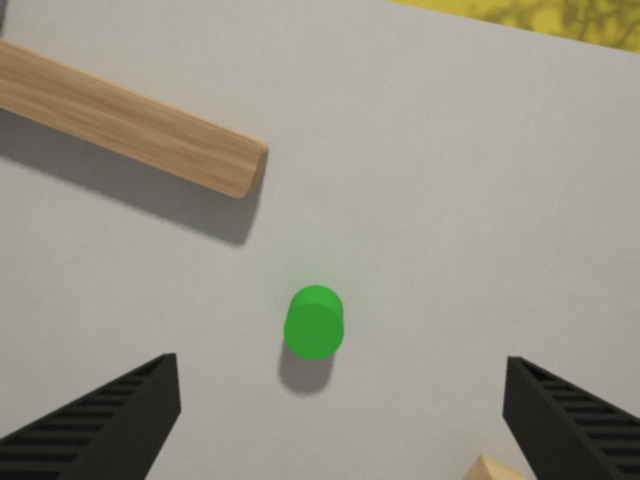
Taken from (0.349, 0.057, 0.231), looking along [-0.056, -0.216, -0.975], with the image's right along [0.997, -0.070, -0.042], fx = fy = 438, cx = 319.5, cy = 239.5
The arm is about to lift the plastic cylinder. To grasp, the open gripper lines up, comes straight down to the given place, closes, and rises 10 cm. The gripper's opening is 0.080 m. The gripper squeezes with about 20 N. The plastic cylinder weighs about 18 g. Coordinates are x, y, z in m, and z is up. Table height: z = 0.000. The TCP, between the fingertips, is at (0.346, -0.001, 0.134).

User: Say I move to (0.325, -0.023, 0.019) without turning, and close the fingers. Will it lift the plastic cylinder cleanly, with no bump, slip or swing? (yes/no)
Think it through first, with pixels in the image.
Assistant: Open fingertips: (223, 304) and (378, 304)
Their height above the table: 0.019 m
Way in: clear.
The fingers overlap it by 0.009 m from their tips.
Width at the pads: 0.028 m
Once gripped, the pads press on it about 15° from head-on.
Weight: about 18 g
Center of mass: (315, 320), 0.010 m horizontally from the middle of where it's gripped
The pads can hold that.
Answer: yes

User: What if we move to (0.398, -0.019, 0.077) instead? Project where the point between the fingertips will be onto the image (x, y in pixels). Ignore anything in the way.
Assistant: (482, 339)
